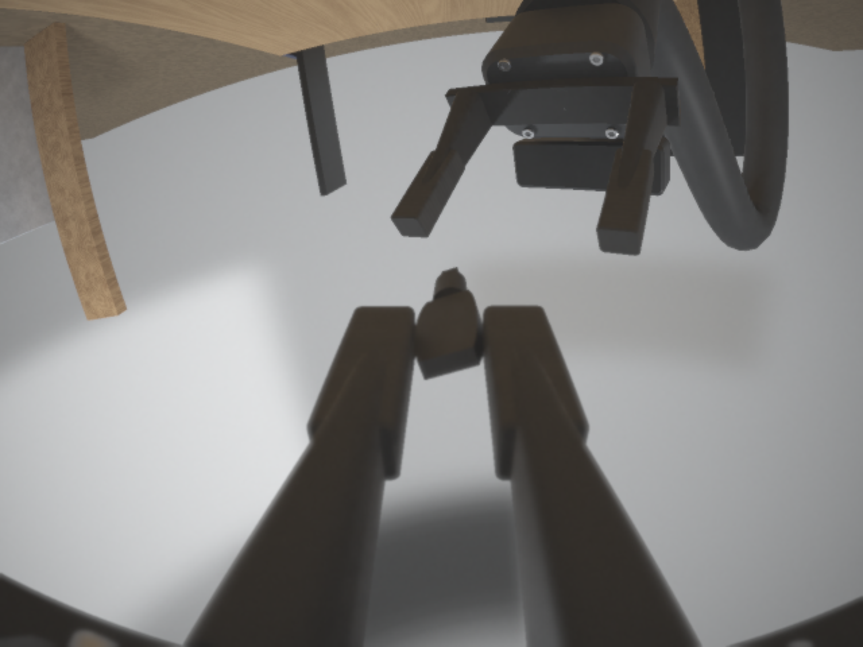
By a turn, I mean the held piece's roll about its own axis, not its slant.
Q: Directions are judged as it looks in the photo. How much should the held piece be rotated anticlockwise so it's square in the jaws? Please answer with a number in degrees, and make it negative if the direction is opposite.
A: -18

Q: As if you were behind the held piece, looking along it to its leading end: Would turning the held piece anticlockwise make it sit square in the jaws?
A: No

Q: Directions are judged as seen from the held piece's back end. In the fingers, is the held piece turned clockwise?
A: No
